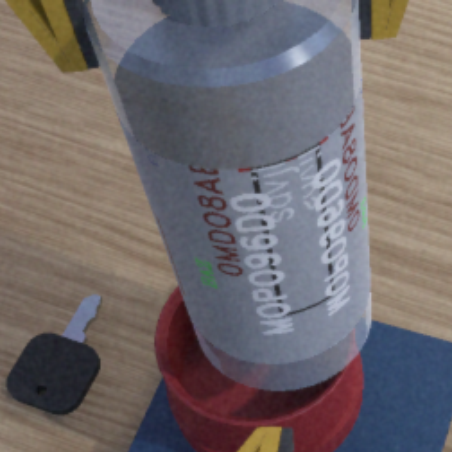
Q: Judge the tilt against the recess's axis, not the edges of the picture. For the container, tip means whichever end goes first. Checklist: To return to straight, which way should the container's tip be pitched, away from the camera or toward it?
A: The tip should be pitched 5° away from the camera.
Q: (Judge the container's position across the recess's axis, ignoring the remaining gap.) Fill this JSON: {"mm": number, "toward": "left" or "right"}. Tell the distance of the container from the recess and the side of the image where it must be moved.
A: {"mm": 9.1, "toward": "left"}
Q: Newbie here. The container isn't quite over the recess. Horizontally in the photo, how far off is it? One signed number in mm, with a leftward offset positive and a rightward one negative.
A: -9.1 mm
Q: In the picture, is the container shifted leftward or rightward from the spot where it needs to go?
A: It's shifted rightward.
